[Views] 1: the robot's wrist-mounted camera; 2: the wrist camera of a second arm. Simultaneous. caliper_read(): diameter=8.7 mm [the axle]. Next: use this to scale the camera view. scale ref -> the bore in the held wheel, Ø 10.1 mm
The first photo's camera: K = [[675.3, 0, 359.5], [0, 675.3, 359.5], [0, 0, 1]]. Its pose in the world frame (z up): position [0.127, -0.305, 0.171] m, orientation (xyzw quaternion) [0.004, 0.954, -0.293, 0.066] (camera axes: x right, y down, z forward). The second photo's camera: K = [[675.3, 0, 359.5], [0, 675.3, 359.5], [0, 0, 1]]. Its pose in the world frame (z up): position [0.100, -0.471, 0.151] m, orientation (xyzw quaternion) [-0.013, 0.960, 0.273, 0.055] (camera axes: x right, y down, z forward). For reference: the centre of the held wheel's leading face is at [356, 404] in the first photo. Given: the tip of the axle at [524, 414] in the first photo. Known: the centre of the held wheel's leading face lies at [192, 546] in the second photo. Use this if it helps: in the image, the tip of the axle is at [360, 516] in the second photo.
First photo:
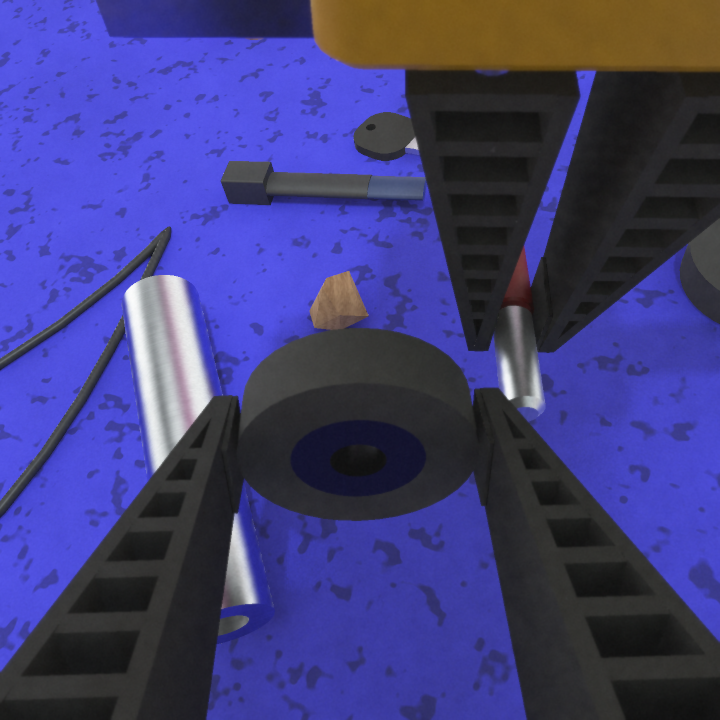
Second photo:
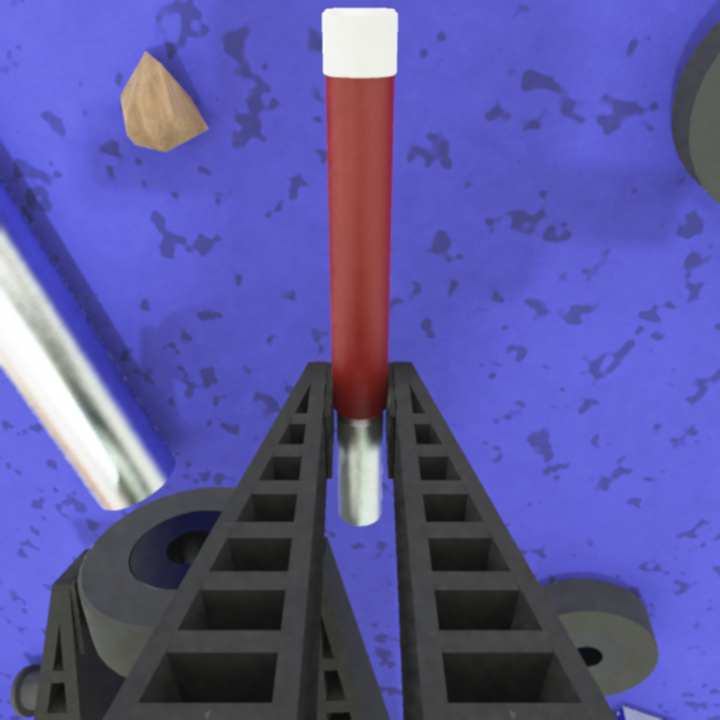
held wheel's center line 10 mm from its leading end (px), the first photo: [357, 447]
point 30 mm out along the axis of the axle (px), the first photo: [543, 562]
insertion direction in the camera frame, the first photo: [0.04, -0.80, 0.60]
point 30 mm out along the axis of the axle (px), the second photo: [360, 619]
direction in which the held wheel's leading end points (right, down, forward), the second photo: [-0.07, -0.91, -0.40]
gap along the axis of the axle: 2.4 mm
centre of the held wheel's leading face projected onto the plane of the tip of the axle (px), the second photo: [190, 537]
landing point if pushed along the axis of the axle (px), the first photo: [357, 393]
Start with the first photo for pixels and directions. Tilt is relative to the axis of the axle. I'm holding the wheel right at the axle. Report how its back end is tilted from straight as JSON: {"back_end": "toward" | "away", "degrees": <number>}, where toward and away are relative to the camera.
{"back_end": "toward", "degrees": 4.7}
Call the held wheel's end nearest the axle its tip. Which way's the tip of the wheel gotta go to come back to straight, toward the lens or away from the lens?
Toward
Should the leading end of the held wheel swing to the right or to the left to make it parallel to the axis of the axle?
right
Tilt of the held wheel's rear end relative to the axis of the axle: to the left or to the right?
right
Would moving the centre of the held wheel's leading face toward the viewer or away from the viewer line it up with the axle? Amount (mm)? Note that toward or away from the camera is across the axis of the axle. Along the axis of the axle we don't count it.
away, 9.4 mm
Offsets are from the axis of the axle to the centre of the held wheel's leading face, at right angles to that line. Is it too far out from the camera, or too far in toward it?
Too far in toward the camera, 9.4 mm.
